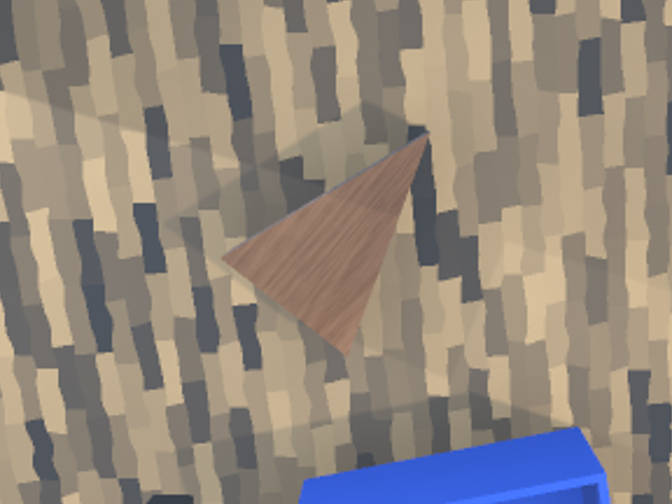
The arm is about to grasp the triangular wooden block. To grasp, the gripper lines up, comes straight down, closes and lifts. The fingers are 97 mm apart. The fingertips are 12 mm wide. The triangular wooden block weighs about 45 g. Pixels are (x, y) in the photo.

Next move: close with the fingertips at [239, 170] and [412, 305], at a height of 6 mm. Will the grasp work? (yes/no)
yes
